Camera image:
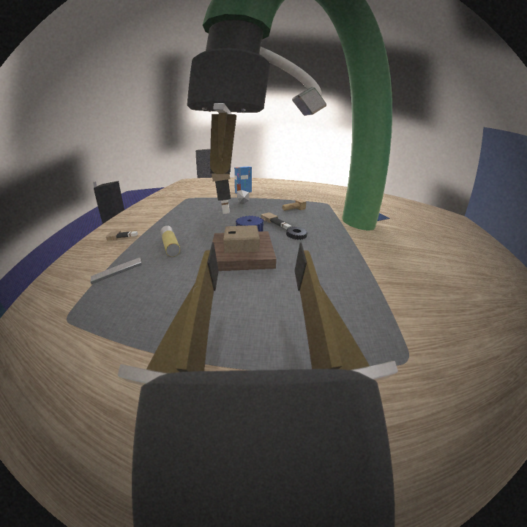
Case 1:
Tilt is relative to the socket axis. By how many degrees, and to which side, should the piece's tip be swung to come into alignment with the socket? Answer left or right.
5 degrees, left

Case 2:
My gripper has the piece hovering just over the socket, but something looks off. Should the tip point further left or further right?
Further left.

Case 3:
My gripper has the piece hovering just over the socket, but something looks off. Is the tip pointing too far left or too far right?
Too far right.

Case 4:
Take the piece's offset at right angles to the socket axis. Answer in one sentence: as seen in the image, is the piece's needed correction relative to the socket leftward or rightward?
Its needed correction is rightward.

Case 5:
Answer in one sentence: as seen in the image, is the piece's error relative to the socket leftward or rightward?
Its error is leftward.

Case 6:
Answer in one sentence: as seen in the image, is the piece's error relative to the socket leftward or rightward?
Its error is leftward.

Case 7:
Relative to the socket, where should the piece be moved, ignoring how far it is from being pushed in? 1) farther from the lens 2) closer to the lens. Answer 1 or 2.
2

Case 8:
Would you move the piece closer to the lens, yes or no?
Yes

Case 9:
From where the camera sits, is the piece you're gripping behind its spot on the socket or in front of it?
Behind
